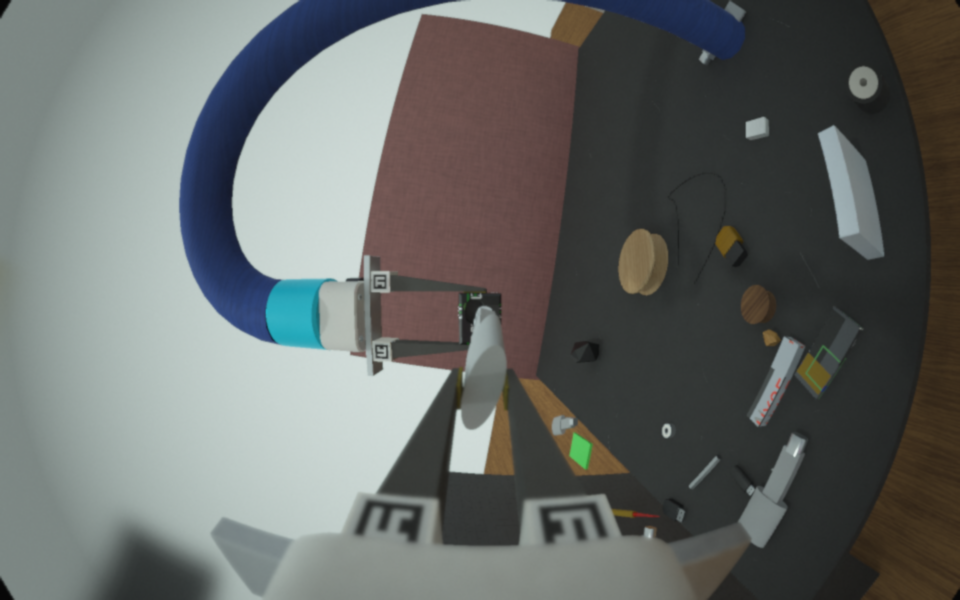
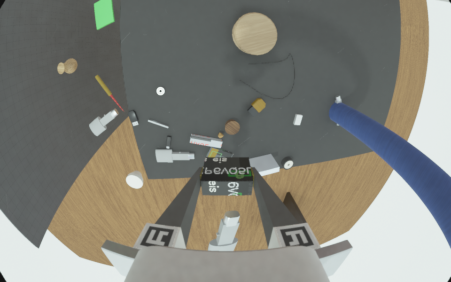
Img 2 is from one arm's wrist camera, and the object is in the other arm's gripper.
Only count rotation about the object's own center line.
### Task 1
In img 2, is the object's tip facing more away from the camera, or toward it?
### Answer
toward
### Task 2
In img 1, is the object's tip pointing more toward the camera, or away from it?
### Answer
away
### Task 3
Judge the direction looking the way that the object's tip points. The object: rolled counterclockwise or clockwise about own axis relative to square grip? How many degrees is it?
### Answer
clockwise, 16 degrees
